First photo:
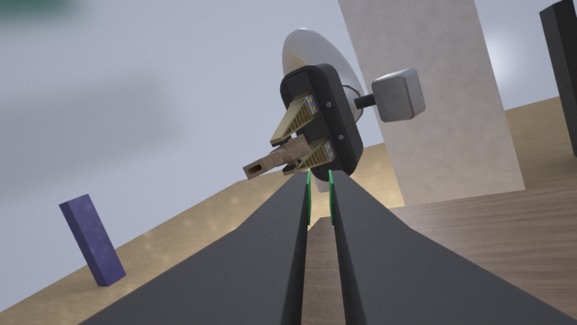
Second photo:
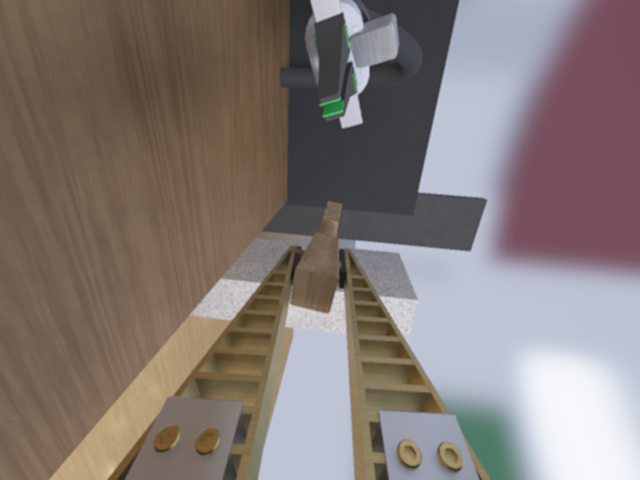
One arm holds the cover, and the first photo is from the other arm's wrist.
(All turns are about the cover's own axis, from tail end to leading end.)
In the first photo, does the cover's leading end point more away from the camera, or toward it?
toward
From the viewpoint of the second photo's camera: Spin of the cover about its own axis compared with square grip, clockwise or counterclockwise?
clockwise
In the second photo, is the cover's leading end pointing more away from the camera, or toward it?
away
